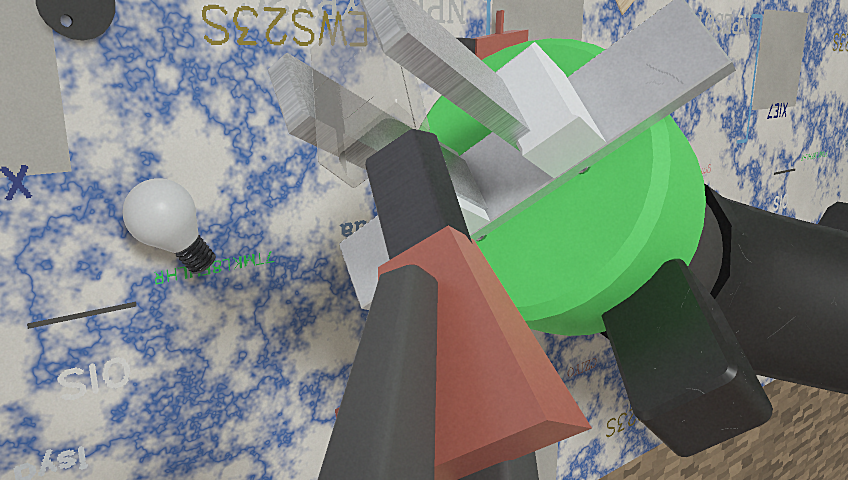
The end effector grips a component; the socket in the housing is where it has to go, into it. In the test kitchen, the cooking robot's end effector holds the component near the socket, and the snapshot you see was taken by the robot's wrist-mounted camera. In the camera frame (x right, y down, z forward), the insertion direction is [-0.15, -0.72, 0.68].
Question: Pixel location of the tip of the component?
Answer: (396, 149)
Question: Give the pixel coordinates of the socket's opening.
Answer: (373, 147)
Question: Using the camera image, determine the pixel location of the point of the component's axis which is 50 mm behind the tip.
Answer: (481, 445)
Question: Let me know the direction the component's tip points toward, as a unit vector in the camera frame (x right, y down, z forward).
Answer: [-0.24, -0.84, 0.49]
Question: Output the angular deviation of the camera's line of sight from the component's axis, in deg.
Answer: 53 deg
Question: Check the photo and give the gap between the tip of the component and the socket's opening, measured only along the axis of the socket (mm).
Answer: 5.0 mm
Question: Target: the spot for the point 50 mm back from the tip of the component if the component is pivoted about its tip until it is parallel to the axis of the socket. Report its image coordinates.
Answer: (448, 418)
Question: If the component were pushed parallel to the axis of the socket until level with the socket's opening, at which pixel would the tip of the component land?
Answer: (392, 131)
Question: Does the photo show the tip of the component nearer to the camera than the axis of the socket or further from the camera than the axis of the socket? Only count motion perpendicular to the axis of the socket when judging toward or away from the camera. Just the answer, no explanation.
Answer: nearer
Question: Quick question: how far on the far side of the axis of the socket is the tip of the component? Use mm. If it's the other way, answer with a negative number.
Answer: -2.7
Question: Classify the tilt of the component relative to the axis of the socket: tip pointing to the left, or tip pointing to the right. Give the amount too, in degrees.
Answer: left, 4 deg
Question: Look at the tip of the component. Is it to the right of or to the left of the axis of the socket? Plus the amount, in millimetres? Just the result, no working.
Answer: right, 3.6 mm
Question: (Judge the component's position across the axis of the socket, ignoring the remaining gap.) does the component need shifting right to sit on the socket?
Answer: no
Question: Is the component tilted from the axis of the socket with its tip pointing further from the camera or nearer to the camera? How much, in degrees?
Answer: nearer, 13 deg
